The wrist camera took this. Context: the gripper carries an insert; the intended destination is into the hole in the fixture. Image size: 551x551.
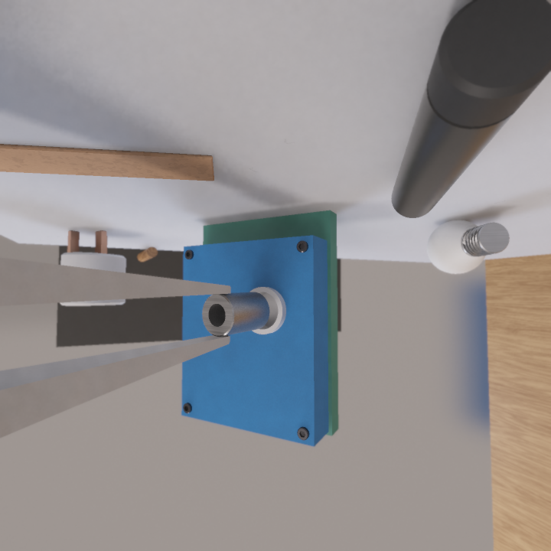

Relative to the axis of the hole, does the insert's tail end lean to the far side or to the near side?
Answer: far side
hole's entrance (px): (261,310)
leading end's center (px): (254,310)
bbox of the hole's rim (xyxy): [246, 292, 277, 329]
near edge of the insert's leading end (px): (269,309)
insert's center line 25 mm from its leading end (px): (220,314)
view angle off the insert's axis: 36.8 degrees
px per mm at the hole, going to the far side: 1.6
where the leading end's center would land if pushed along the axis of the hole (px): (261,310)
